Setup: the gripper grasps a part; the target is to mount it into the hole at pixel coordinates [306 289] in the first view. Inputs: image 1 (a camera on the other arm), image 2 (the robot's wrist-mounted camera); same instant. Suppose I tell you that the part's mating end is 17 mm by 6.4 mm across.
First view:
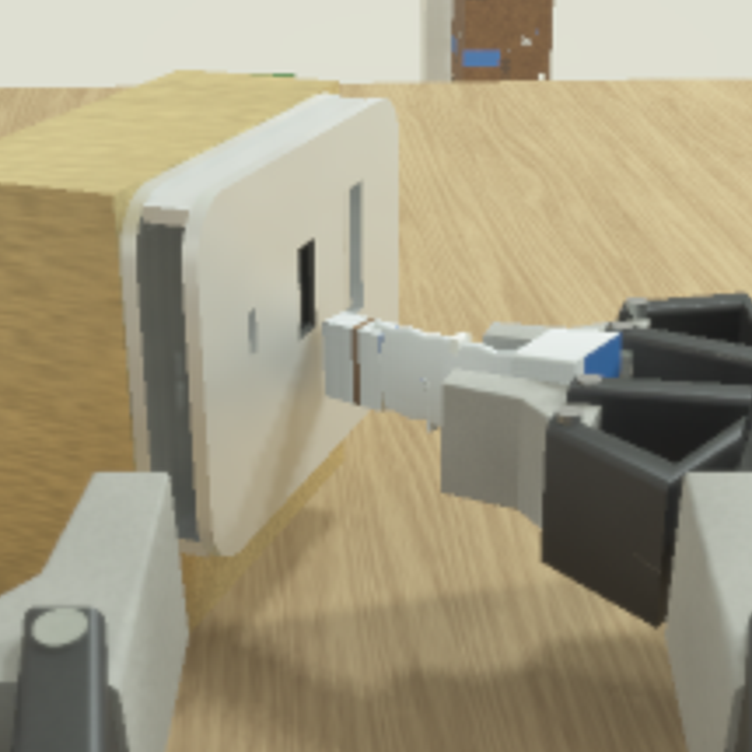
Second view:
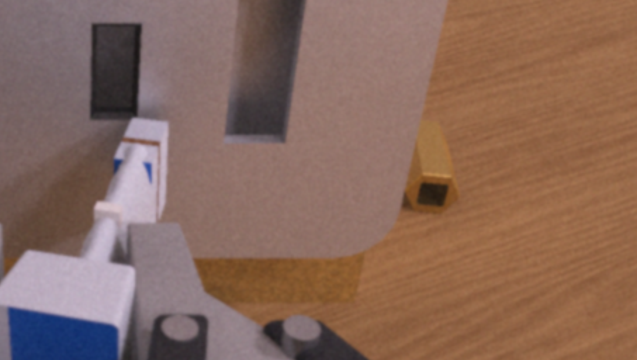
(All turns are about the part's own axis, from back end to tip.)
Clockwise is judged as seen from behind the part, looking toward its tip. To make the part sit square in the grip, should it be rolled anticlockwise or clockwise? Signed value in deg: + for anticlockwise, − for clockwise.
-1
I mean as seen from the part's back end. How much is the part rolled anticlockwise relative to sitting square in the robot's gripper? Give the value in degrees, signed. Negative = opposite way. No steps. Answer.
1
